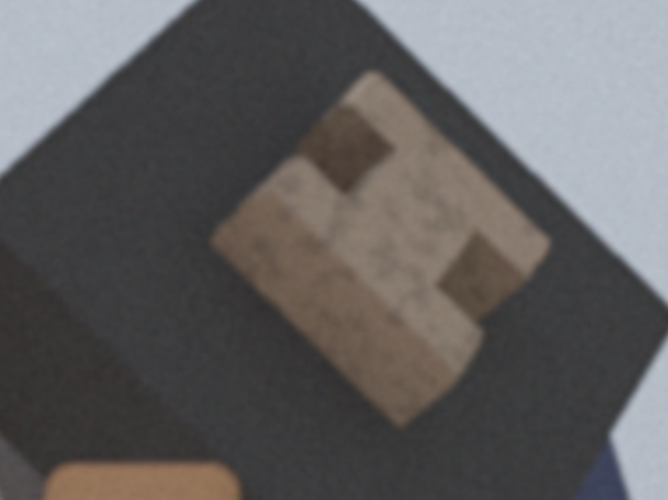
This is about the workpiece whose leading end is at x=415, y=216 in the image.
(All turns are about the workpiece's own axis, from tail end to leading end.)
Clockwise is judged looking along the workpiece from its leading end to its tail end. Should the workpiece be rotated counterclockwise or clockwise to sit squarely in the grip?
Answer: counterclockwise

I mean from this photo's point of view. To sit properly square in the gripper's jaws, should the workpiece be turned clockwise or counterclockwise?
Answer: counterclockwise

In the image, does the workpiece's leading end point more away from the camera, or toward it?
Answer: toward
